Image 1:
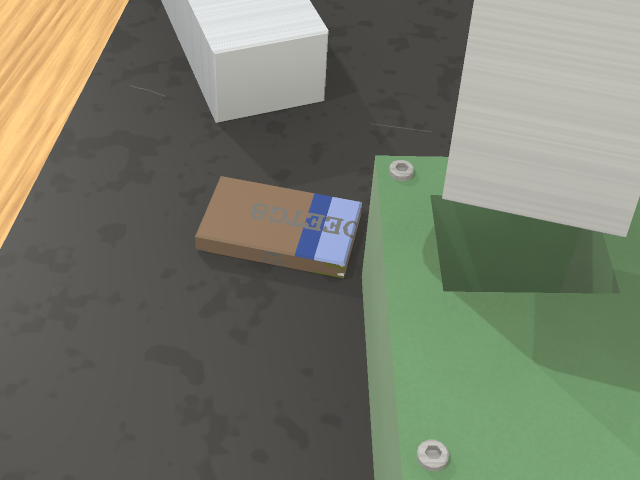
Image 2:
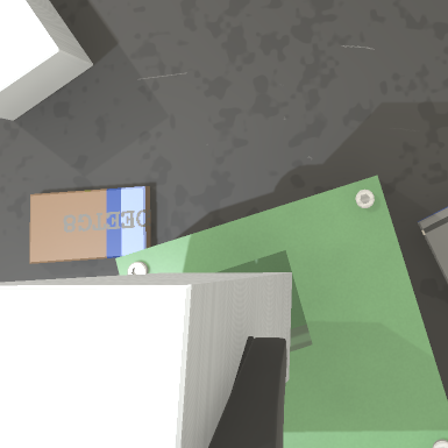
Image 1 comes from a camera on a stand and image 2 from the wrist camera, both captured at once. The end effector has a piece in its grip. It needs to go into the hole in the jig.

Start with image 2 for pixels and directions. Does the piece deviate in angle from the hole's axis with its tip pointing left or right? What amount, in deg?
Right, 1°
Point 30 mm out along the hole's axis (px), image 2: x=211, y=339
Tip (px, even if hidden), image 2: x=224, y=324
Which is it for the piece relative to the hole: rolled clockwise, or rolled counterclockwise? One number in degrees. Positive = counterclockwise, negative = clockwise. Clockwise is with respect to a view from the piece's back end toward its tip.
-17
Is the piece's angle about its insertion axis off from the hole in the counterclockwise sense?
No.
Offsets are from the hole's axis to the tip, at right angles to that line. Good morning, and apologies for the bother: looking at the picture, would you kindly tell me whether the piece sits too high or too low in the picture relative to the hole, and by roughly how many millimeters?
Too high, by 1.0 mm
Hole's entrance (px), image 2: x=238, y=316
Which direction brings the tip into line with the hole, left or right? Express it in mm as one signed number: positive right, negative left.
-0.1
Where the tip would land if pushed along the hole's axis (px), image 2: x=238, y=312
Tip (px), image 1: x=539, y=179
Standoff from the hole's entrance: 17.5 mm
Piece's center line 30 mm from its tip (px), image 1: x=571, y=46
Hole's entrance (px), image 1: x=521, y=242
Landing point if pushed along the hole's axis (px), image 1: x=522, y=239
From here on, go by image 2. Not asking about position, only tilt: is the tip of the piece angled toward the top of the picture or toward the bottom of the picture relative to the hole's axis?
Down
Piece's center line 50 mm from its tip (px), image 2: x=154, y=350
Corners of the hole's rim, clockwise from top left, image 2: x=164, y=288, x=285, y=250, x=312, y=344, x=189, y=385
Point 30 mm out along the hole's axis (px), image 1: x=551, y=134
